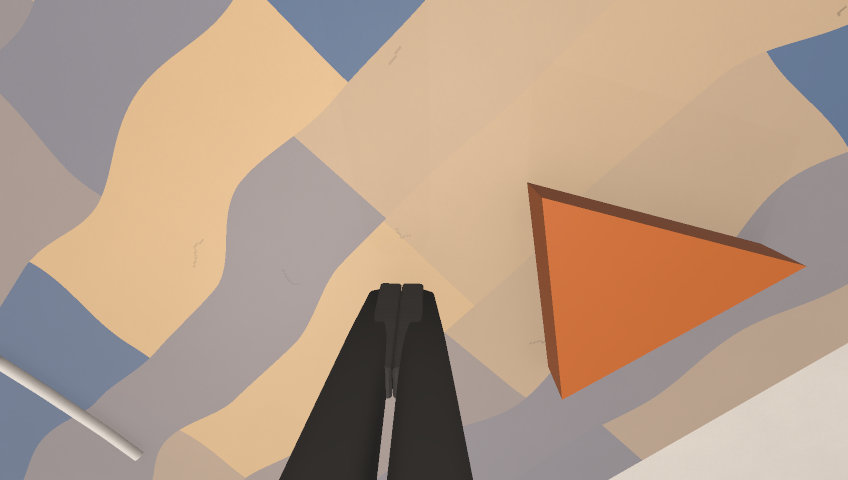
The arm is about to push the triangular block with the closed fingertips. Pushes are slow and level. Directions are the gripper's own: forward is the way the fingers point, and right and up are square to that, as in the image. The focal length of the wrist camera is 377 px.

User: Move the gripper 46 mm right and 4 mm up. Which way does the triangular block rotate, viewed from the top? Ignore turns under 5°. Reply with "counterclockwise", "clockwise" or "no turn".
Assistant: no turn
